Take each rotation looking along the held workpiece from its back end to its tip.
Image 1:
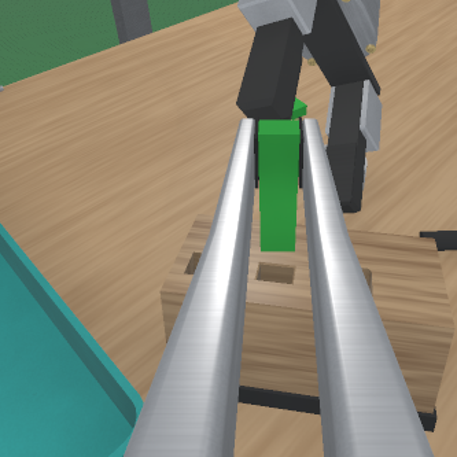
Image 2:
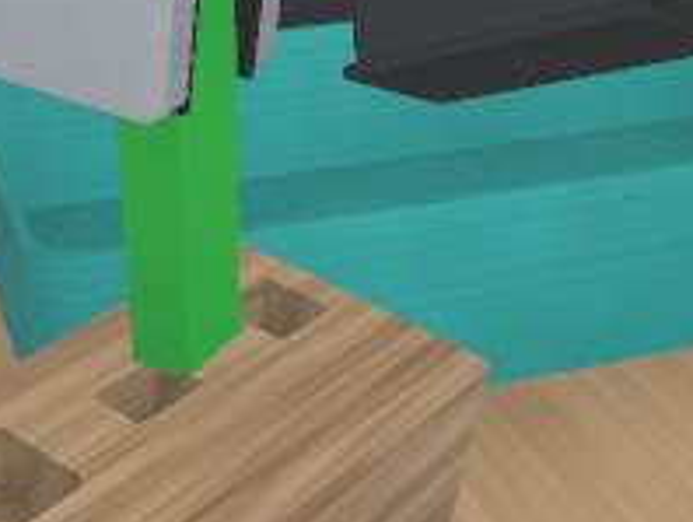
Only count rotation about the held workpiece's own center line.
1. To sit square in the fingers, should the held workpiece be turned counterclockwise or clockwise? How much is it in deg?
0°
